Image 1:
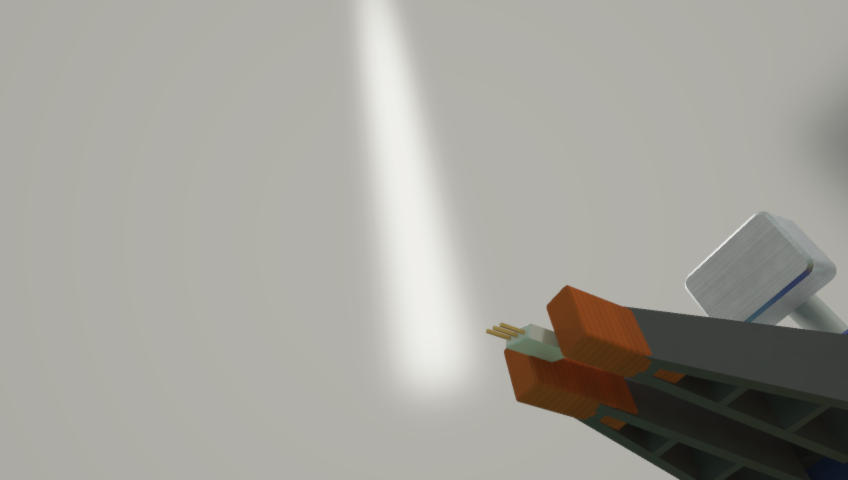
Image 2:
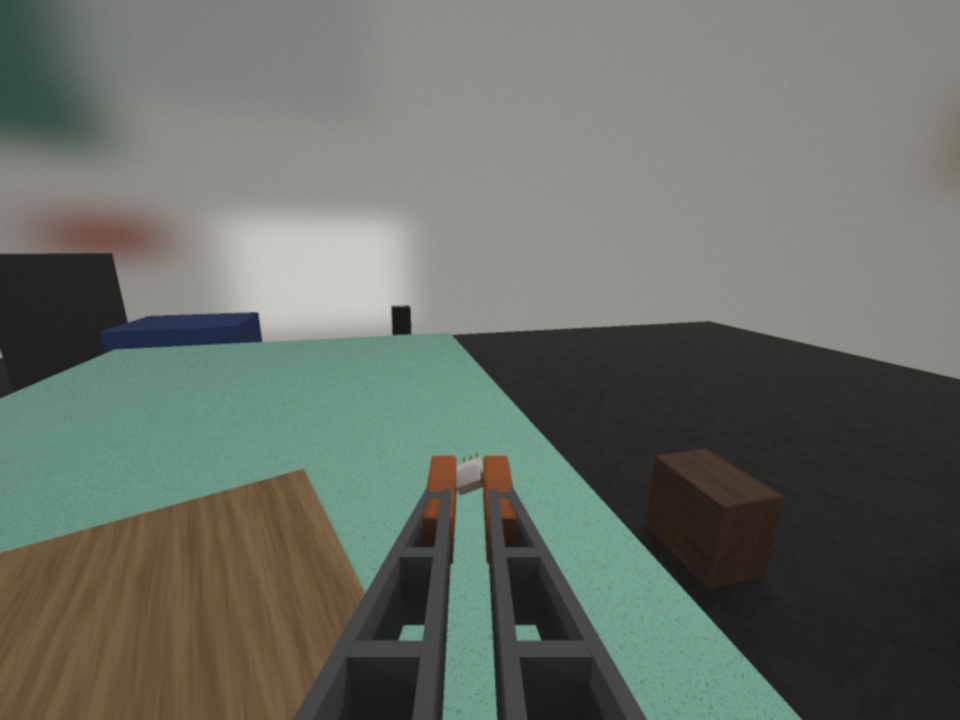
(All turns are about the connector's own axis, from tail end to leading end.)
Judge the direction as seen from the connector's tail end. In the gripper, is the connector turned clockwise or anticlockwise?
Anticlockwise
